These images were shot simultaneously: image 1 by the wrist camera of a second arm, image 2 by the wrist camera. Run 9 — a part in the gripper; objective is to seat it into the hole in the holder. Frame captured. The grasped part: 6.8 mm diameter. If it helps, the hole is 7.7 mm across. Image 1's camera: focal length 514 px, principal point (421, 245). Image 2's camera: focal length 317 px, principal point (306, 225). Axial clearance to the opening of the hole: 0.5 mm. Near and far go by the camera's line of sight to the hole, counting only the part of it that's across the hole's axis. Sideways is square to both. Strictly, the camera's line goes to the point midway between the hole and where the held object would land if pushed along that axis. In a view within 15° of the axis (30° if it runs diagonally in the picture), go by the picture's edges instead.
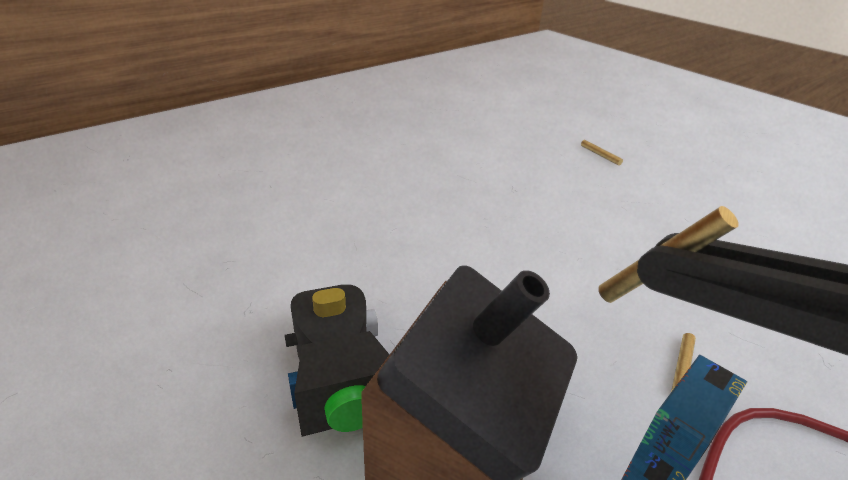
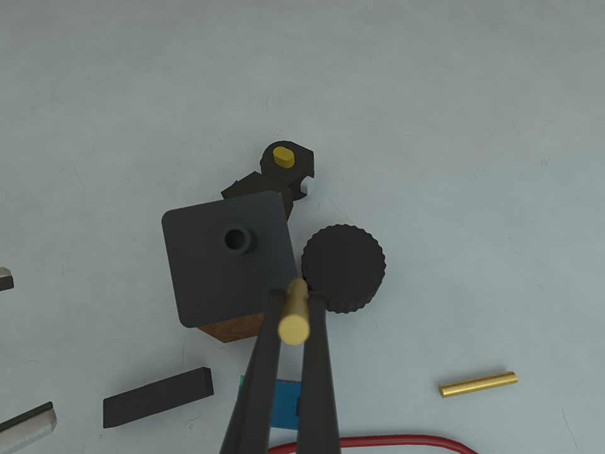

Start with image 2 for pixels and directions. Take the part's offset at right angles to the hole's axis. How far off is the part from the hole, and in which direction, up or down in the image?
17.8 mm down
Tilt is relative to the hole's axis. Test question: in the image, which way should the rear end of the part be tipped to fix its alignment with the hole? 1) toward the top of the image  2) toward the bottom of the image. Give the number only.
1
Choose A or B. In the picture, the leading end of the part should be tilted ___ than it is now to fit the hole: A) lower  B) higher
A
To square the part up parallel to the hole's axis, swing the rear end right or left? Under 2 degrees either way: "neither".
Right
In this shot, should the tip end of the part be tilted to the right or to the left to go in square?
It should be tilted to the left.
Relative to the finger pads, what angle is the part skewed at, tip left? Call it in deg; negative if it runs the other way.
0
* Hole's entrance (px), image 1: (533, 286)
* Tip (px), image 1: (606, 293)
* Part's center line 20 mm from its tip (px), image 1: (653, 263)
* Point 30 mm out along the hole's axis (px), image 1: (597, 224)
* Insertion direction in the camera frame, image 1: [-0.41, 0.60, 0.69]
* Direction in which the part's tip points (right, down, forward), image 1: [-0.44, 0.51, 0.74]
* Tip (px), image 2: (298, 287)
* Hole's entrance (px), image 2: (234, 239)
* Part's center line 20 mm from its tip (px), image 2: (296, 301)
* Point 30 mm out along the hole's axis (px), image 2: (216, 235)
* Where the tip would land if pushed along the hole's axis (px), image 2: (298, 287)
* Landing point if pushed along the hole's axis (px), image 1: (605, 294)
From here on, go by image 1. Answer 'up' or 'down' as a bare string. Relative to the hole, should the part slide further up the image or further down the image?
up
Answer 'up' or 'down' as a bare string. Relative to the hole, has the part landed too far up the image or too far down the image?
down
